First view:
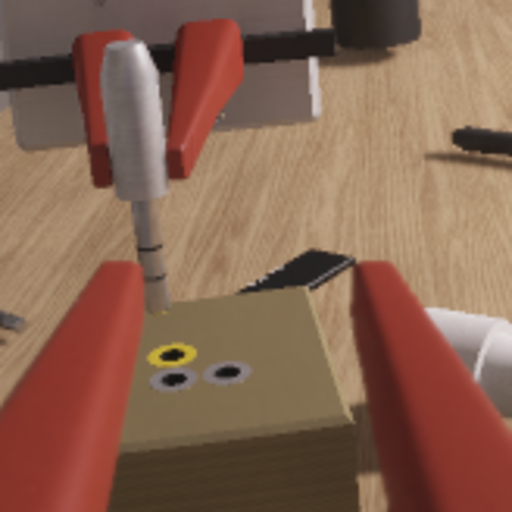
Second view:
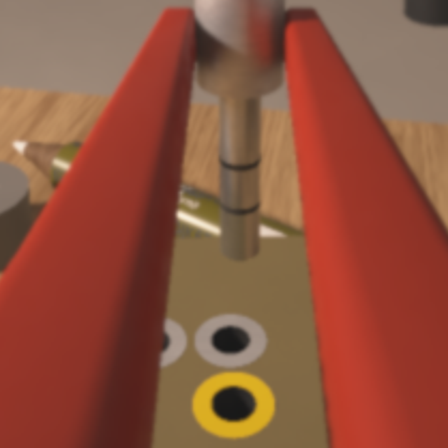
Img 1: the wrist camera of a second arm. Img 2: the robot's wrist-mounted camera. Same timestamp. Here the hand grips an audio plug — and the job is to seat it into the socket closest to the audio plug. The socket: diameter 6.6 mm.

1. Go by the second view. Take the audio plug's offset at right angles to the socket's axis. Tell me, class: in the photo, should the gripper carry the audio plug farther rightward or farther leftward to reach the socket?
It should carry it farther leftward.
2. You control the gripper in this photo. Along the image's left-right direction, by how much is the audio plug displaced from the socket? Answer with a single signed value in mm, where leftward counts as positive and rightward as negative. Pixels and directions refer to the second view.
-1.4 mm
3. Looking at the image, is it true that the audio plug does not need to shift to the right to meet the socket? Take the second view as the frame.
Yes
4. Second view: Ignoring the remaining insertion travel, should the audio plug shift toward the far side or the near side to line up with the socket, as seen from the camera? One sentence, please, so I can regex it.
It should shift toward the far side.
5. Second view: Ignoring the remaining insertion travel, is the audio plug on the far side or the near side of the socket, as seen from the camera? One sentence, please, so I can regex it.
It is on the near side.
